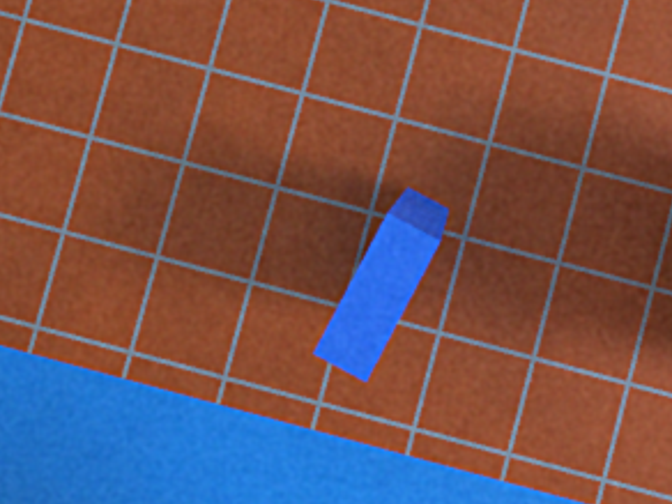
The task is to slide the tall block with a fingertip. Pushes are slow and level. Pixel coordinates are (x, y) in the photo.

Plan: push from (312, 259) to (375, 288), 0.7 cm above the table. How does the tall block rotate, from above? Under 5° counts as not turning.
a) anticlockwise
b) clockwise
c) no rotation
a
